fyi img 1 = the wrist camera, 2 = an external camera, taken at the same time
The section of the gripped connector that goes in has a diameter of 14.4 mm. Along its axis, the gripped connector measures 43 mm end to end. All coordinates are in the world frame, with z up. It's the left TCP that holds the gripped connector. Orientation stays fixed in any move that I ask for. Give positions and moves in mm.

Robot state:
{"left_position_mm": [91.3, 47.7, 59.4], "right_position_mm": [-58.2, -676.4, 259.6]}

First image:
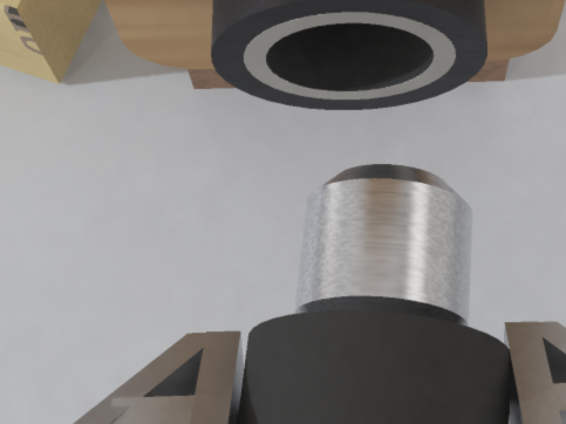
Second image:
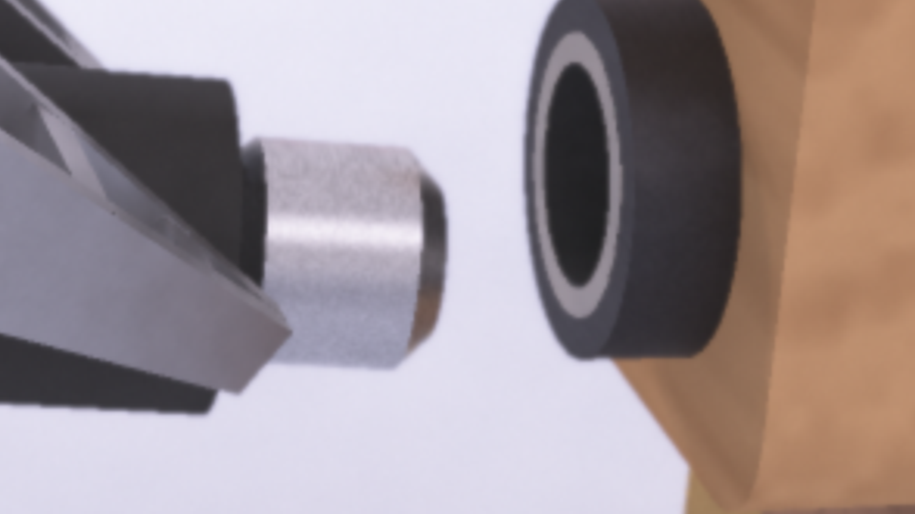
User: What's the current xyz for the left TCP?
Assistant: [91.3, 47.7, 59.4]
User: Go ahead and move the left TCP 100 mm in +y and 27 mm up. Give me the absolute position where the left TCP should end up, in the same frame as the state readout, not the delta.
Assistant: [91.3, 147.7, 86.4]
